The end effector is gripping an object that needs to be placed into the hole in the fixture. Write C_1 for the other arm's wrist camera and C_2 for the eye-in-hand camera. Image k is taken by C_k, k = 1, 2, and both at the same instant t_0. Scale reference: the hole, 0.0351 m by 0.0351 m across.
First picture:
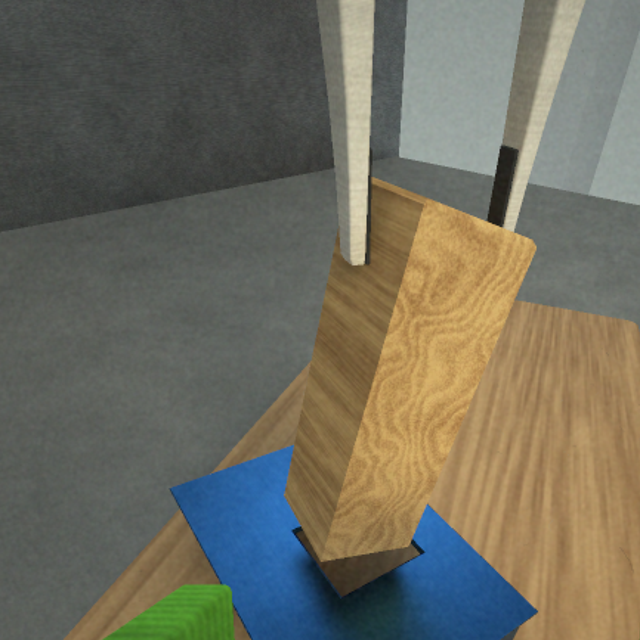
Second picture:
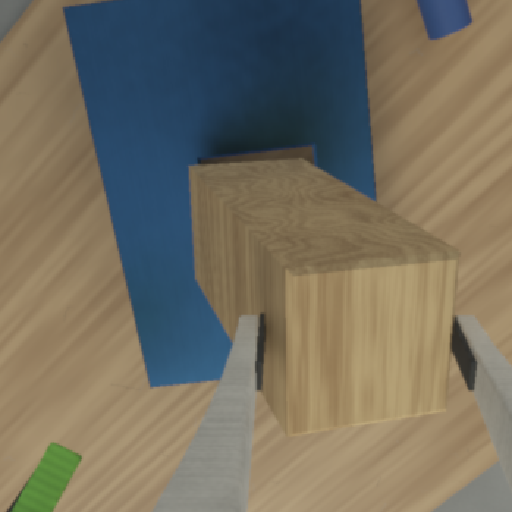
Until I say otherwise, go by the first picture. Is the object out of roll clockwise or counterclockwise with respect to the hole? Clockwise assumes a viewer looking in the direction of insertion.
Clockwise
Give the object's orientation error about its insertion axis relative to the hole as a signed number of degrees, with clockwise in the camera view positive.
7°
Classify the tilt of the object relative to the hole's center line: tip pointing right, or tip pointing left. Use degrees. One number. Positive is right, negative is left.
-14
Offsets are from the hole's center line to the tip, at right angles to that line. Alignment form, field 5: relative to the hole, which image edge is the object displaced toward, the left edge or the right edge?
Left edge
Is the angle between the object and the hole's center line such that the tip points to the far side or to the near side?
Near side
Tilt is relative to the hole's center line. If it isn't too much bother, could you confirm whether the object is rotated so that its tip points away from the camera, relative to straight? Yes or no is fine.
No
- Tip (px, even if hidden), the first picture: (345,523)
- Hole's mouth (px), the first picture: (357,541)
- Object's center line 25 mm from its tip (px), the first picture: (363,466)
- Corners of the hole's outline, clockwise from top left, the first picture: (294,530), (370,497), (421,551), (341,595)
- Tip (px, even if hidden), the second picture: (247,217)
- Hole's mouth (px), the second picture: (264,207)
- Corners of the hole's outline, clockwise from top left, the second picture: (200,160), (312,146), (324,253), (218,265)
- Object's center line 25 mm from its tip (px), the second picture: (269,240)
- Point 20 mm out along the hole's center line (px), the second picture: (261,227)
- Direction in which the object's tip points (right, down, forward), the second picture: [-0.29, -0.37, 0.88]
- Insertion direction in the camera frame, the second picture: [0.00, -0.42, 0.91]
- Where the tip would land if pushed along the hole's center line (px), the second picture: (249,206)
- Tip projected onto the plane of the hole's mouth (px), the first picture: (345,544)
